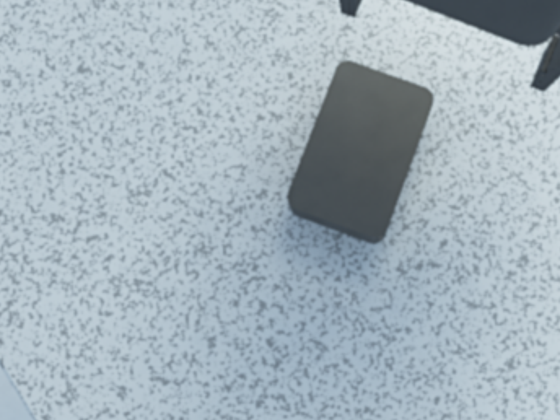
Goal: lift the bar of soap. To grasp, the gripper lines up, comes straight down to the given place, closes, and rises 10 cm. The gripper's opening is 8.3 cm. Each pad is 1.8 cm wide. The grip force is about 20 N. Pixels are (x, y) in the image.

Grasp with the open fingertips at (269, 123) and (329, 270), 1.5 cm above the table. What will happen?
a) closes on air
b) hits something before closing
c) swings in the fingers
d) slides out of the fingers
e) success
d
